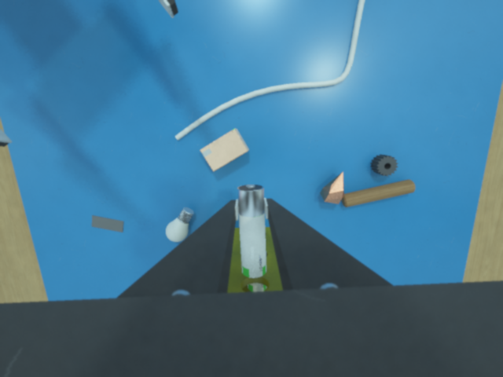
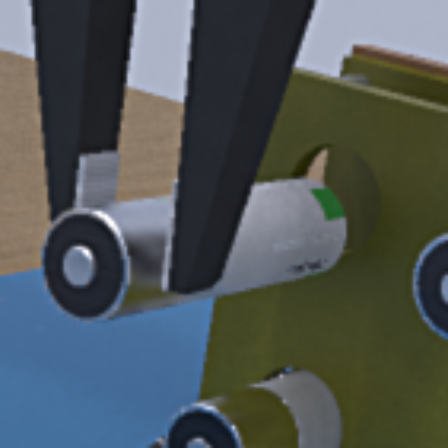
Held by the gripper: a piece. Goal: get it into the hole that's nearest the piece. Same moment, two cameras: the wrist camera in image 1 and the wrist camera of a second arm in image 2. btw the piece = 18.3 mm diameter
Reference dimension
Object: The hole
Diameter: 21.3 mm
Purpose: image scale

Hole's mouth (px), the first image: (255, 284)
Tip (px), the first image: (254, 270)
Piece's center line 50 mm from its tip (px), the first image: (251, 207)
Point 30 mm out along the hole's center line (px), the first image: (253, 247)
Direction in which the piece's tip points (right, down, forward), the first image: [0.04, 0.97, 0.25]
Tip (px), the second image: (306, 226)
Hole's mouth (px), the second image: (333, 199)
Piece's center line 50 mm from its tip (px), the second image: (141, 255)
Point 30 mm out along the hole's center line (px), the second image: (243, 215)
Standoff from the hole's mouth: 8.8 mm
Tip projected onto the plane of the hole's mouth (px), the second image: (331, 221)
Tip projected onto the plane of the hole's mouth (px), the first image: (254, 281)
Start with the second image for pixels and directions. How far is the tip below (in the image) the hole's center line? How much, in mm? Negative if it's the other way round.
4.1
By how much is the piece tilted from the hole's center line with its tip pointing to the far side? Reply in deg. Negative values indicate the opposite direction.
0.3
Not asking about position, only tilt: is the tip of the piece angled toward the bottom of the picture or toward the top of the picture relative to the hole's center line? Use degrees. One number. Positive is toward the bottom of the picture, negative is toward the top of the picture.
0.8
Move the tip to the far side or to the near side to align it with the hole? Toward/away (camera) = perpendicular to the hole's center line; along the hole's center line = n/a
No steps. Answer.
Near side
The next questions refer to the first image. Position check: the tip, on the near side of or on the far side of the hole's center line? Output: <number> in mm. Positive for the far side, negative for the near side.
4.3
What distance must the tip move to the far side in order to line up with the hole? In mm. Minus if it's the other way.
-4.3
